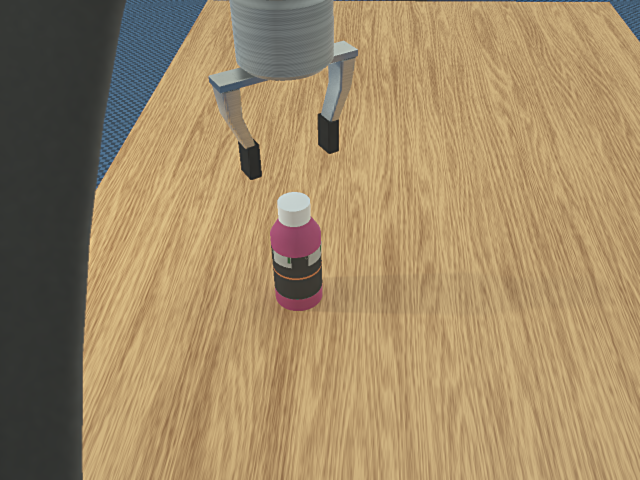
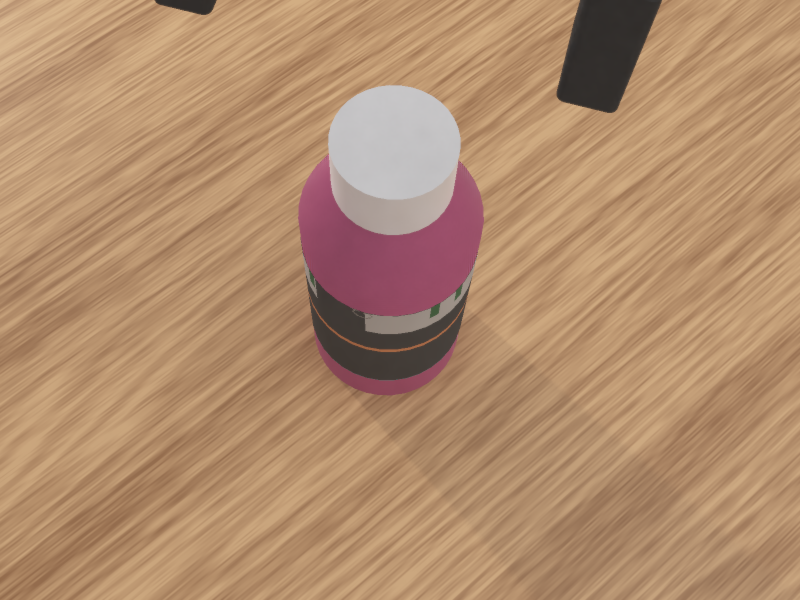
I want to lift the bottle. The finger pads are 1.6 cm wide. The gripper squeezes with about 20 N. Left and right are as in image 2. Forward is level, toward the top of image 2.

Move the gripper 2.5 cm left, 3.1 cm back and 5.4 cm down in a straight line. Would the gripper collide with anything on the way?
No.
